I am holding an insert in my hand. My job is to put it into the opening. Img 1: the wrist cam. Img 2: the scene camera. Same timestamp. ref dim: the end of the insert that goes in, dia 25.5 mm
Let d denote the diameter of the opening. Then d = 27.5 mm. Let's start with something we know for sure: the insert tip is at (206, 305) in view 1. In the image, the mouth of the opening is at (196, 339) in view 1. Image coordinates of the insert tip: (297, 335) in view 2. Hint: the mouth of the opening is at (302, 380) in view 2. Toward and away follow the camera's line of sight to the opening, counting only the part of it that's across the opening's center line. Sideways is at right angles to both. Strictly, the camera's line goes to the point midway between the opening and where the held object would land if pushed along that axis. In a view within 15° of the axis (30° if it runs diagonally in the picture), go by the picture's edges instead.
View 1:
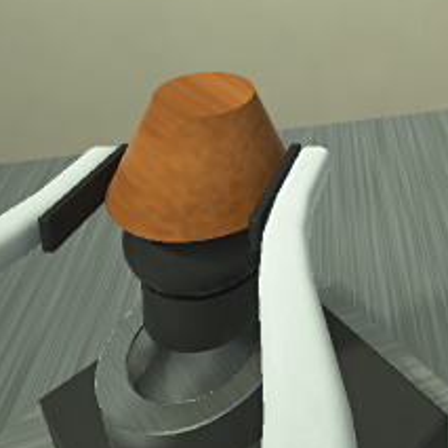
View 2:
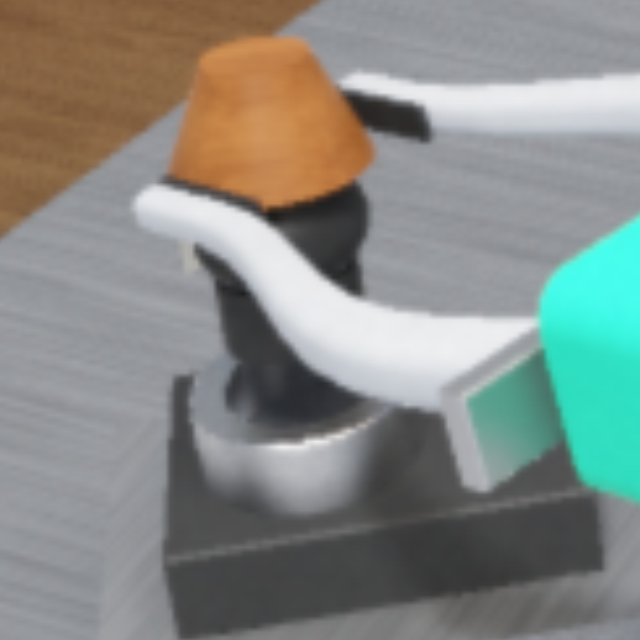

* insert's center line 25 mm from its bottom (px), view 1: (206, 210)
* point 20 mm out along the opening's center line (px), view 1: (183, 271)
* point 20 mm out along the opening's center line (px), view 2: (285, 284)
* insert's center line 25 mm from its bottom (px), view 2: (276, 205)
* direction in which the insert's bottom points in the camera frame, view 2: [0.08, 0.95, 0.31]
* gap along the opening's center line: 7.1 mm
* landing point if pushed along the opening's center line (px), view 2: (303, 369)
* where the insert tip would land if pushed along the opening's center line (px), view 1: (211, 328)
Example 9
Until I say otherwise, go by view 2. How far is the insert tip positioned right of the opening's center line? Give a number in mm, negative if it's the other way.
+0.4
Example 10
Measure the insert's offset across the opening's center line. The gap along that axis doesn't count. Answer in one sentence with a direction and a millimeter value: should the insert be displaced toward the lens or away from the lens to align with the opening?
It should be displaced 3.5 mm toward the lens.
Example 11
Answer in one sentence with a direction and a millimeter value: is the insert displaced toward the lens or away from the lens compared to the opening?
It is displaced 3.5 mm away from the lens.
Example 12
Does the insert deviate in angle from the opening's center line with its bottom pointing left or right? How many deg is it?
1° left
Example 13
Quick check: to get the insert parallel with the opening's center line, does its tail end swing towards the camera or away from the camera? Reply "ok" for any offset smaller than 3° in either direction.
towards
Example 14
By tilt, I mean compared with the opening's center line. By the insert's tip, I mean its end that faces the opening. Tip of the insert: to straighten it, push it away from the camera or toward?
Away
